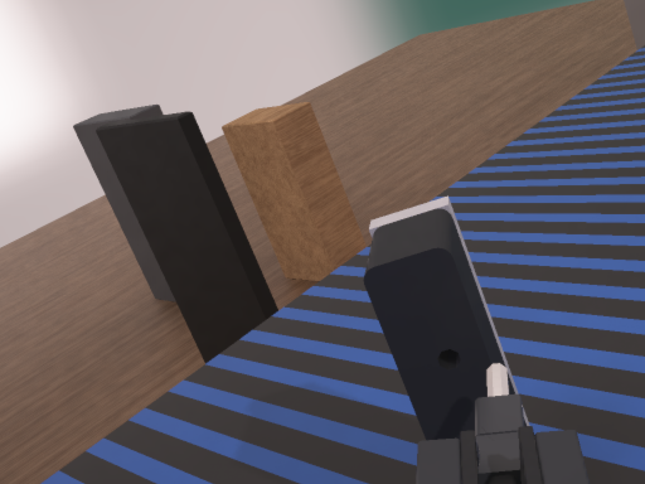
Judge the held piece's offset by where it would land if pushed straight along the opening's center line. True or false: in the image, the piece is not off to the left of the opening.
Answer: True
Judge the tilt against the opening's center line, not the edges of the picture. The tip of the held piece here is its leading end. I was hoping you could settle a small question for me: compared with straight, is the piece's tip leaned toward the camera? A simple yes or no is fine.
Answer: No
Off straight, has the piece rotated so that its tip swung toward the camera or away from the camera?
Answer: Away from the camera
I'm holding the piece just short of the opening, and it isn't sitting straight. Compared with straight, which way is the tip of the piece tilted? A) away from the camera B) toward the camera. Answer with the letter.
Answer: A
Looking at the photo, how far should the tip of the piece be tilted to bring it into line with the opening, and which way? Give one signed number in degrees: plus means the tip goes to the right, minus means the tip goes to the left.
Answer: -2°
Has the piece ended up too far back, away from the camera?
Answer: No
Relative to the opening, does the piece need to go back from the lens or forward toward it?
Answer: Back from the lens, 2.4 mm.
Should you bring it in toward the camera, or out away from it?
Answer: Out away from it
